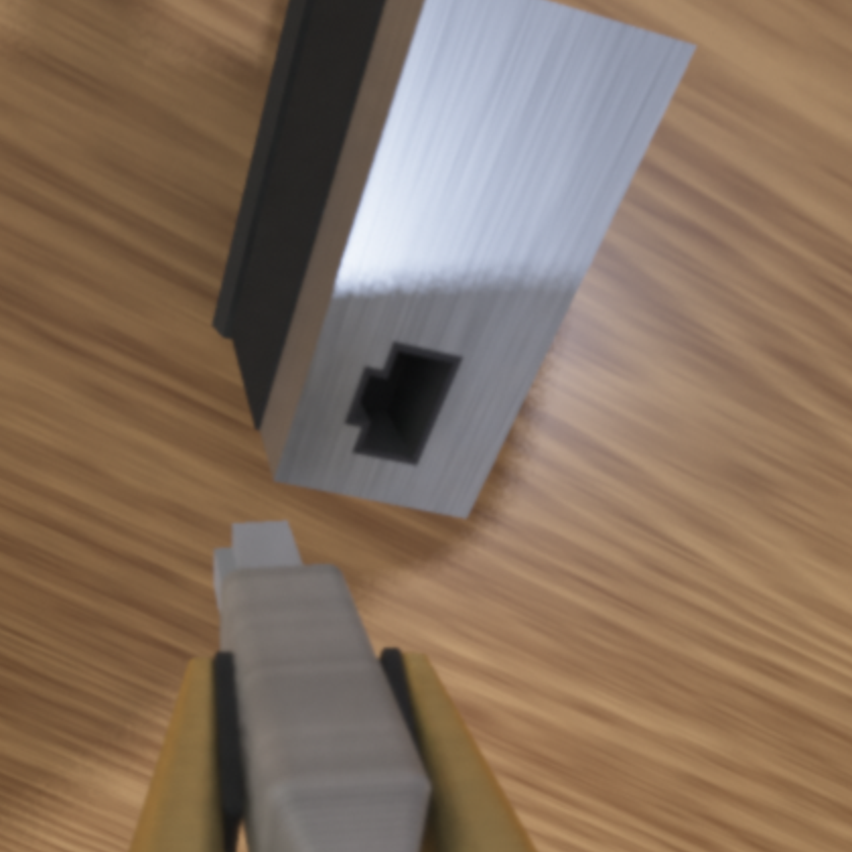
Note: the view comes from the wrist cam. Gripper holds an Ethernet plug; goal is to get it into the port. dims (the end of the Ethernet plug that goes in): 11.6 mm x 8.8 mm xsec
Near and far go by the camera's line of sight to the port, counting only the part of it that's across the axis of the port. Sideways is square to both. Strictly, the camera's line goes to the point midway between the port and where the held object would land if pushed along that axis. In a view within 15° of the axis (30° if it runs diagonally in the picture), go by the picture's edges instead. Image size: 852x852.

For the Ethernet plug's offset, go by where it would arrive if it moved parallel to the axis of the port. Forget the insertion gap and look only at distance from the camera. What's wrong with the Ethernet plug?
Too far from the camera.

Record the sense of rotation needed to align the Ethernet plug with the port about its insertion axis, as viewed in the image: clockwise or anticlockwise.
clockwise

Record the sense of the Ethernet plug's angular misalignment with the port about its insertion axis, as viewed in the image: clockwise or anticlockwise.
anticlockwise

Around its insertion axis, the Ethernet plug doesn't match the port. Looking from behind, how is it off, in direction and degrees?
Counter-clockwise by 14°

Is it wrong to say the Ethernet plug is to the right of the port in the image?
Yes

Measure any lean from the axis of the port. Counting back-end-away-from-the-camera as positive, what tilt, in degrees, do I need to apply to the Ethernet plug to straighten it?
-2 degrees

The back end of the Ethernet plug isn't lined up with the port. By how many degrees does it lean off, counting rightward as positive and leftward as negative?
+2°

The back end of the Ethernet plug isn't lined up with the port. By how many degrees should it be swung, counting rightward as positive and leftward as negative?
-2°
